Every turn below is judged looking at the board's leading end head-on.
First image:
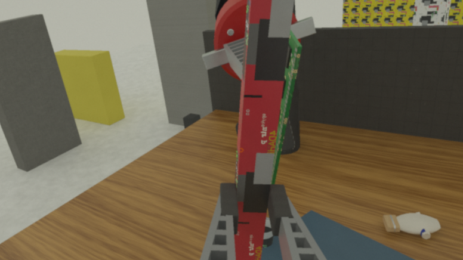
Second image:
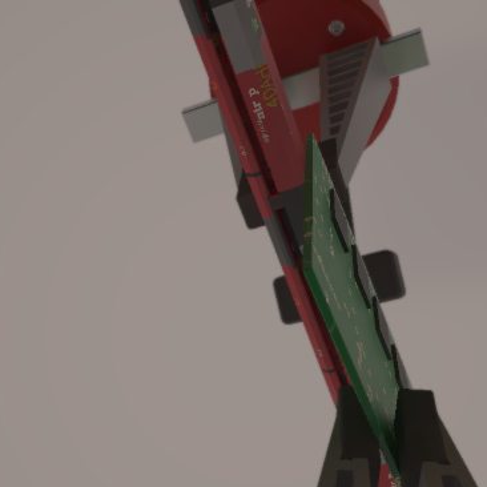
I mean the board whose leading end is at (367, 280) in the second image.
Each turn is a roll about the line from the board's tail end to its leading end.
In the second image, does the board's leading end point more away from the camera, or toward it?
Away
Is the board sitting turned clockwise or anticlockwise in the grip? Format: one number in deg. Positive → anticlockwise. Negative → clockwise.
-24
